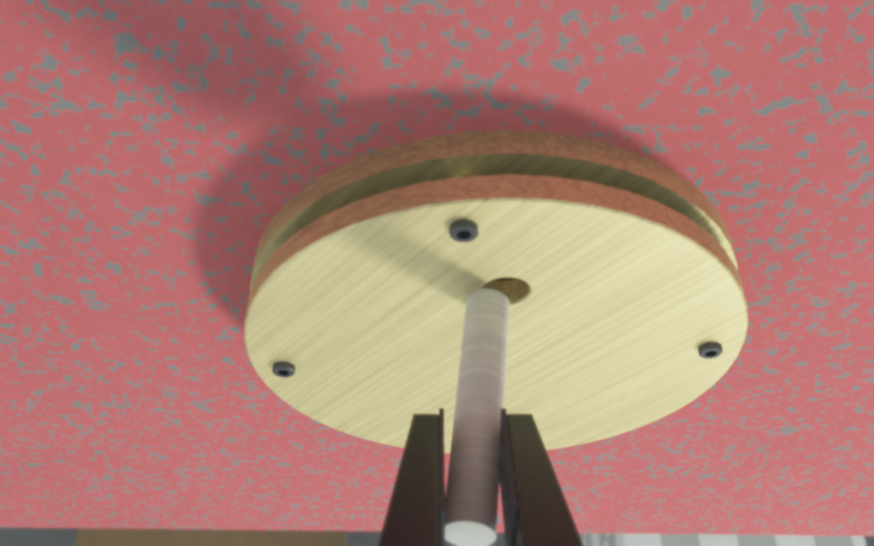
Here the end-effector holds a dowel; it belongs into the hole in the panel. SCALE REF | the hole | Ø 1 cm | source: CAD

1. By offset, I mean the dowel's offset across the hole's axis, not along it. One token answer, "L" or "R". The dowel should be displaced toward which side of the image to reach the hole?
R
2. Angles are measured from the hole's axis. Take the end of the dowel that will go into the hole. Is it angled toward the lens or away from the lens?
Away from the lens
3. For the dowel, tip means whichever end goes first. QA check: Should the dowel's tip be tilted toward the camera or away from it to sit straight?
The tip should be tilted 9° toward the camera.
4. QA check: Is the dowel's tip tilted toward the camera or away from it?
The tip is tilted 9° away from the camera.
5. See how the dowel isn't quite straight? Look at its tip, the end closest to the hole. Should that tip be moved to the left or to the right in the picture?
Left
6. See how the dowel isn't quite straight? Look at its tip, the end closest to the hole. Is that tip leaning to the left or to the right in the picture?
Right
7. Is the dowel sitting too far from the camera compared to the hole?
Yes
